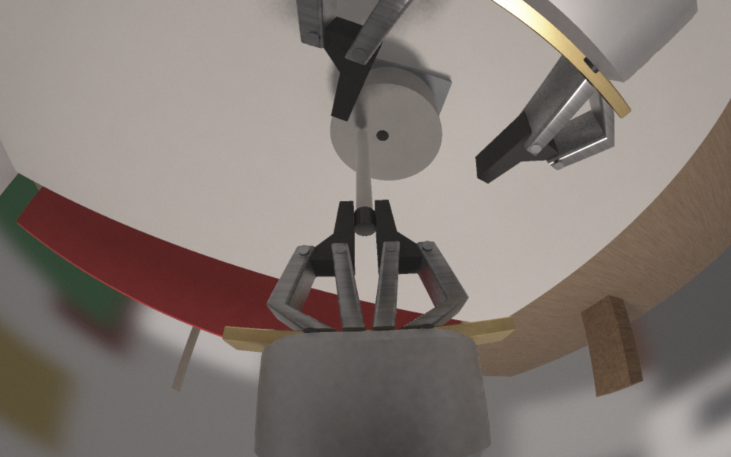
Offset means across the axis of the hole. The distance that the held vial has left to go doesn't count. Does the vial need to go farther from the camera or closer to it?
Farther from the camera, by 2.3 mm.

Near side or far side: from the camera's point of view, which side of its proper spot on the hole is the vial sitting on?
Near side

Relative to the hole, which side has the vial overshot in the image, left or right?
Left

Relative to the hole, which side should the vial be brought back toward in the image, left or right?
Right

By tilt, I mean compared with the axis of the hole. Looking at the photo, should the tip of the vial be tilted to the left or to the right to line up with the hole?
To the right.

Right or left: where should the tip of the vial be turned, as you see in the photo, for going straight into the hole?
right
